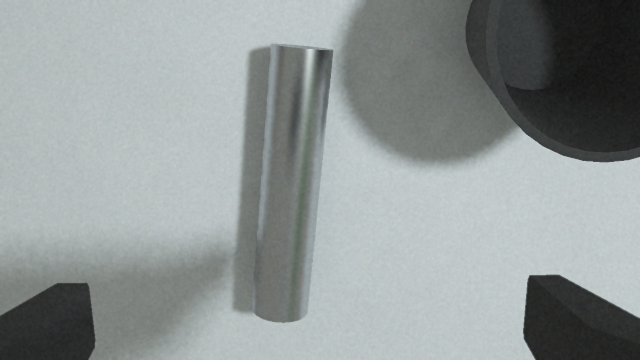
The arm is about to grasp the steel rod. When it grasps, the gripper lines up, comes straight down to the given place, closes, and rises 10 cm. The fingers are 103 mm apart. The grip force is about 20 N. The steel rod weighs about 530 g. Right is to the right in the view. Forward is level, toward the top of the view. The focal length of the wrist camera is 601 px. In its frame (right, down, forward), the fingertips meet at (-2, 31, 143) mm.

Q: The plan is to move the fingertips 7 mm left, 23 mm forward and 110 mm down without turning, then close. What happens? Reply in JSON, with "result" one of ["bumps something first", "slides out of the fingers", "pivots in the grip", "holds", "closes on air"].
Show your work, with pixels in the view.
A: Open fingertips: (163, 132) and (417, 128)
Their height above the table: 33 mm
Way in: clear.
Between the pads: nothing. They close 7 mm short of it.
Answer: {"result": "closes on air"}

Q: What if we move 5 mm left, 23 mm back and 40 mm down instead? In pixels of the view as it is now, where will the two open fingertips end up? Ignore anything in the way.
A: (128, 319) and (459, 313)
